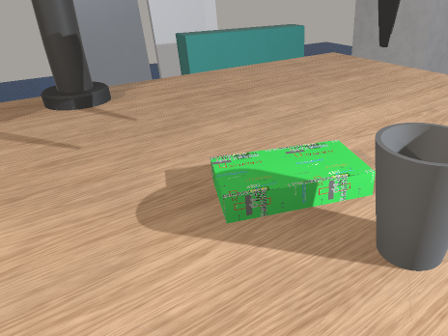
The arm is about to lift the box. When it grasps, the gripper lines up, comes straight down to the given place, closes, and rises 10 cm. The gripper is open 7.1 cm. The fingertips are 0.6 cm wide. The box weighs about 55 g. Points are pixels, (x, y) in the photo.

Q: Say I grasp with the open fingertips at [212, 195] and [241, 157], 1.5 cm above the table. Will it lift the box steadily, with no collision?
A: No
